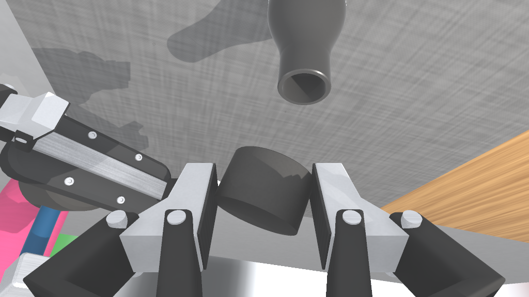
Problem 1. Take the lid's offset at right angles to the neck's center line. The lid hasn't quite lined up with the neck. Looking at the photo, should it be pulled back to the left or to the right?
It should be pulled back to the right.
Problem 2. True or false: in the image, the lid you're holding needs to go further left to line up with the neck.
False
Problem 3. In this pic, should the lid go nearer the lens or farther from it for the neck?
Farther
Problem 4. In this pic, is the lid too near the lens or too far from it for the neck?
Too near
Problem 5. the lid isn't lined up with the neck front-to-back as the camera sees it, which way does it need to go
back, away from the camera
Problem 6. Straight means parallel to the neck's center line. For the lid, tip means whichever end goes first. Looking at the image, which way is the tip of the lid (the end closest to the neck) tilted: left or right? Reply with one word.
right
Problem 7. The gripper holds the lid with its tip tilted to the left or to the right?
The tip is tilted to the right.
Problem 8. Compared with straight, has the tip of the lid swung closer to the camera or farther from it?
closer
